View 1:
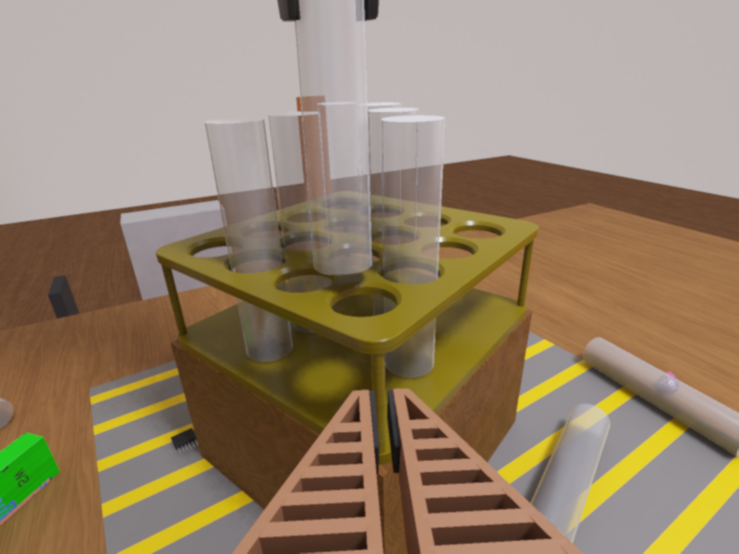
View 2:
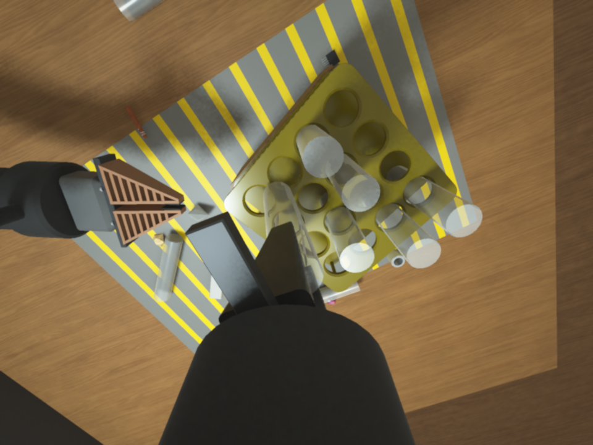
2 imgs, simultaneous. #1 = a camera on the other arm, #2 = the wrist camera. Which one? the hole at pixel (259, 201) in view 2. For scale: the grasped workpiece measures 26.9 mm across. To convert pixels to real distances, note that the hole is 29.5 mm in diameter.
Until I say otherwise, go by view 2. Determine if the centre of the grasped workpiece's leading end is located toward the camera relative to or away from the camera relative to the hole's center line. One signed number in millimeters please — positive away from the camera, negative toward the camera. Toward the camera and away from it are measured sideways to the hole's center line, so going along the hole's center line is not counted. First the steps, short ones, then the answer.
View 2: leading end at (277, 195), hole at (259, 201)
View 1: leading end at (343, 267), hole at (363, 297)
Let g be the gap along the axis, d the offset away from view 2's camera, and s the offset to the right in view 2
s ≈ 15.7 mm
In view 2 it looks -9.3 mm out along the axis: 0.35 g + 0.93 d - 0.08 s = -9.3
In view 1 it looks 14.6 mm out along the axis: 0.89 g - 0.07 d + 0.46 s = 14.6
Solving: g = 7.4 mm, d = -11.4 mm
So: -11.4
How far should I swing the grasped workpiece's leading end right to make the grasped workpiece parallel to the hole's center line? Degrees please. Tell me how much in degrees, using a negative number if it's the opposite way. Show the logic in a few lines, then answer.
Leading end at (277, 195)
50 mm back along its center line: (282, 216)
If it were straight, that would be at (276, 216)
The difference has a component of 6.3 px right
At about 1.31 px/mm, that's 6.3 / 1.31 = 4.8 mm
Its rear end leans asin(4.8 / 50) = 6° that way, so its leading end points left
So: 6
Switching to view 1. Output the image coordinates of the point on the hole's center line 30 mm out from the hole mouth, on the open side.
(361, 232)
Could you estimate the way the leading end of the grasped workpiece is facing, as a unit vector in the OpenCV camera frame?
[0.03, 0.94, 0.35]
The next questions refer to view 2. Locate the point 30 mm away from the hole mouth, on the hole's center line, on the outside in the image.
(256, 213)
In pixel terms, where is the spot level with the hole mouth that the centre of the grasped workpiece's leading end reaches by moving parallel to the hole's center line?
(277, 192)
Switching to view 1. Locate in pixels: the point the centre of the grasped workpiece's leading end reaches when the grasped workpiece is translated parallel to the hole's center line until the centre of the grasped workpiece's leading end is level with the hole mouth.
(343, 281)
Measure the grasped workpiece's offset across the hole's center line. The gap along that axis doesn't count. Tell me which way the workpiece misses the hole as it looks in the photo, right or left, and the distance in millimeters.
Left, 8.5 millimeters
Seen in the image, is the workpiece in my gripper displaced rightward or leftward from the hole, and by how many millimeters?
Leftward, 8.5 mm
